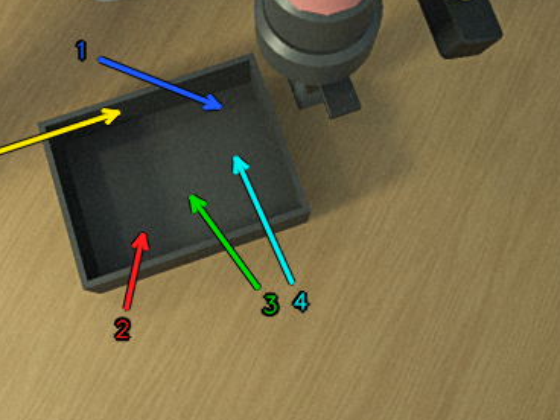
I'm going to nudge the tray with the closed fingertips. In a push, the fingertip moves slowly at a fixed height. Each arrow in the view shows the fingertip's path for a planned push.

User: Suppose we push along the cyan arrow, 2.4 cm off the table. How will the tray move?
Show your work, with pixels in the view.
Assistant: The push goes from (291, 282) to (236, 158).
In the view, it goes mostly up.
The center of mass is at (177, 176).
The push's line passes right of the center of mass.
Pushing up, right of the center of mass, turns it counterclockwise.
Answer: It slides, and turns counterclockwise by about 30° (seen from above).
